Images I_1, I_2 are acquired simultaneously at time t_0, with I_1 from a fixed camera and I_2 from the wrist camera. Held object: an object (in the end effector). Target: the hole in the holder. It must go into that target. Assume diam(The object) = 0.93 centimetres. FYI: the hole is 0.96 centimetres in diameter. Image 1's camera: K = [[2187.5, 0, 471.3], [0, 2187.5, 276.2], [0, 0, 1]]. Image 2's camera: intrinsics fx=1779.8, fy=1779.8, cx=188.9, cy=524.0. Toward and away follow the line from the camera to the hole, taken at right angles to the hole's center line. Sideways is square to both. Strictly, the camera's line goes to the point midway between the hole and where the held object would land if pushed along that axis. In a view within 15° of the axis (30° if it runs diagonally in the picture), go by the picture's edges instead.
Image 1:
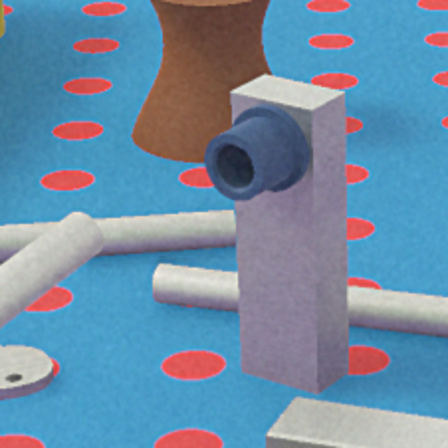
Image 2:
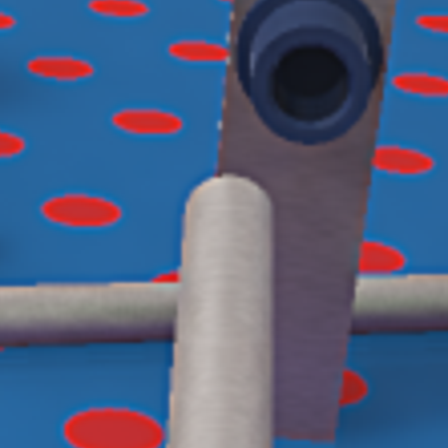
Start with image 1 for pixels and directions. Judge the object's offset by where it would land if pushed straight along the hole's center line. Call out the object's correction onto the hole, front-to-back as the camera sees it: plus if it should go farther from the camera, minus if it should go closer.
-9.0 mm

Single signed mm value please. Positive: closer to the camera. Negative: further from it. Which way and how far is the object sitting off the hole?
-9.0

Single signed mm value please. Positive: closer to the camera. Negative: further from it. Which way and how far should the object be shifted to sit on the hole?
9.0

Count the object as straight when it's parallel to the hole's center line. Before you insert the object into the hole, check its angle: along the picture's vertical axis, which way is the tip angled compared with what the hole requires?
Up

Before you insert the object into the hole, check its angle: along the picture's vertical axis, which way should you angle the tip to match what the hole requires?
Down

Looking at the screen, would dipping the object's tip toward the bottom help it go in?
Yes

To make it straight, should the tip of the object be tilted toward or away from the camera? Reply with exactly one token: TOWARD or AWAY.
AWAY

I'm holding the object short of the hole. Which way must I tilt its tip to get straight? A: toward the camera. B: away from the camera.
B
